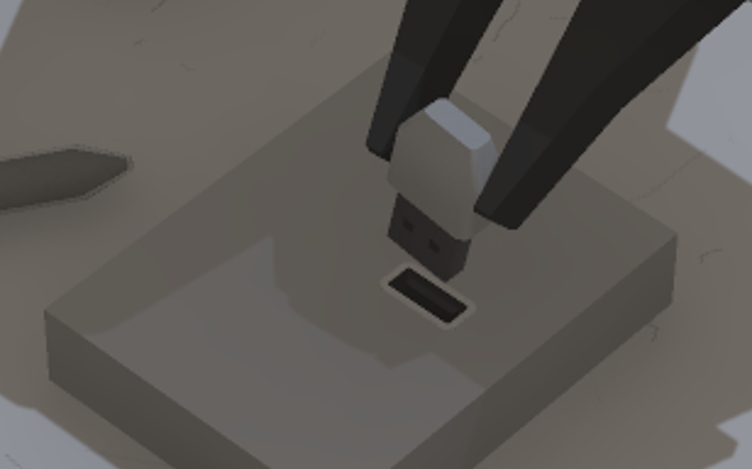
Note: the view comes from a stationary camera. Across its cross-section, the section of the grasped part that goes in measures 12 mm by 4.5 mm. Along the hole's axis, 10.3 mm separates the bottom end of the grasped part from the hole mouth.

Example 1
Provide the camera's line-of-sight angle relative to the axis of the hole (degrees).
43.6°
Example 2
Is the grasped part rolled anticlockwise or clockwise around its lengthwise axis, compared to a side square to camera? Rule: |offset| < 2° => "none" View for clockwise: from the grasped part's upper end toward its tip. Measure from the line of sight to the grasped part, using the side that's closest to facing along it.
clockwise
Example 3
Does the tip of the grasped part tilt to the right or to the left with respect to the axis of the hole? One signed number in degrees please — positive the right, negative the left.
-8.4
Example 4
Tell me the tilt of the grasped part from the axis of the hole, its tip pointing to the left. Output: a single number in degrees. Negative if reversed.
8.4
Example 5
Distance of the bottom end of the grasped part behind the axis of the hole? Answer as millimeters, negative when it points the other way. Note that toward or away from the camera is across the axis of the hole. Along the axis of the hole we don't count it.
-1
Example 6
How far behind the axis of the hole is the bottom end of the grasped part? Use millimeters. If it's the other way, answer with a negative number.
-1
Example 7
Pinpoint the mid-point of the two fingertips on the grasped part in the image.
x=439, y=190
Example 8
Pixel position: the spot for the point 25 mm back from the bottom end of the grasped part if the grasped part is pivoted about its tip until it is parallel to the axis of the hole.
x=427, y=132
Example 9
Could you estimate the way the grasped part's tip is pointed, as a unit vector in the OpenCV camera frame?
[-0.19, 0.58, 0.79]
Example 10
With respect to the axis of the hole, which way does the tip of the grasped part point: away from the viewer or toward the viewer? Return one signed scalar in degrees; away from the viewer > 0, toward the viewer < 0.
4.2
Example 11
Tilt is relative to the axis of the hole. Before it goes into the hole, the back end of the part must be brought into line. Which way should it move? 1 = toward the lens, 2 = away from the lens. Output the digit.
2
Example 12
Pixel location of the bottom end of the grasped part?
x=425, y=252
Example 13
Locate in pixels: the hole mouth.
x=428, y=295
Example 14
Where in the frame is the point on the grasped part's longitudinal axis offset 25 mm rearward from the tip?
x=453, y=143
